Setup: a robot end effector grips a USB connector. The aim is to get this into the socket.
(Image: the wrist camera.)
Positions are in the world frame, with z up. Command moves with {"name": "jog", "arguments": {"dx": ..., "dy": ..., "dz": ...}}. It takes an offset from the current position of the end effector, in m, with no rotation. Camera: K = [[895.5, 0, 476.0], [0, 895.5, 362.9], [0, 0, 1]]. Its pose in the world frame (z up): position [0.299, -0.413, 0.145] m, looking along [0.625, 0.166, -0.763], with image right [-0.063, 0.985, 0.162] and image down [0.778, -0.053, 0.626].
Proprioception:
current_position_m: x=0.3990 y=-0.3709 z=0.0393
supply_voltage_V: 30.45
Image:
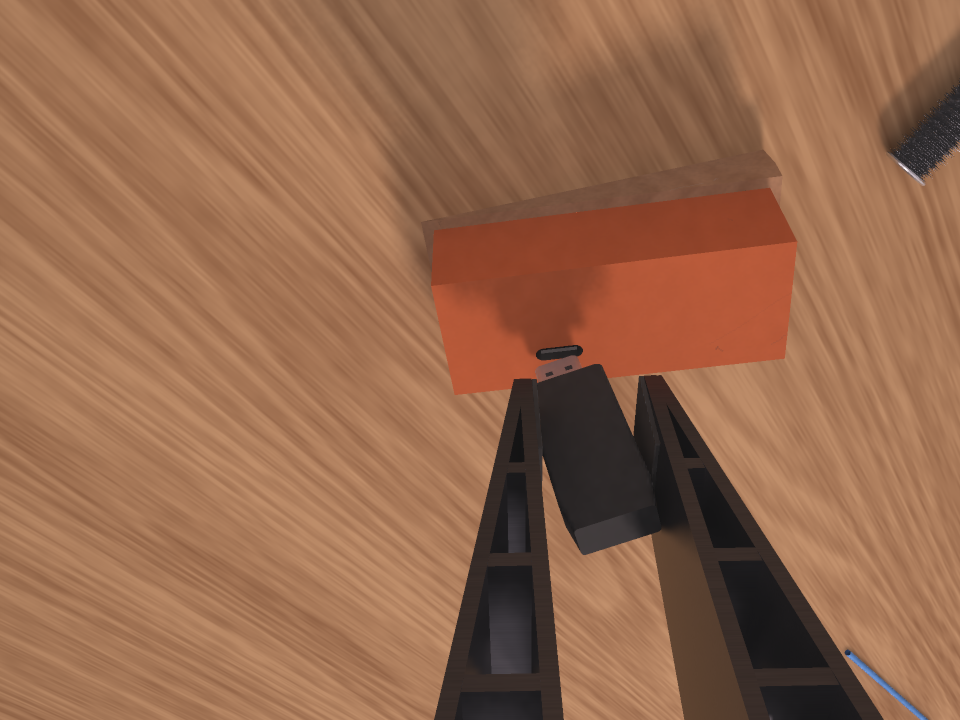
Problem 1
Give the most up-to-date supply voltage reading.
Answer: 30.45 V
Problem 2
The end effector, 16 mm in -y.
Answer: {"name": "jog", "arguments": {"dx": 0.0000, "dy": -0.0160, "dz": 0.0000}}
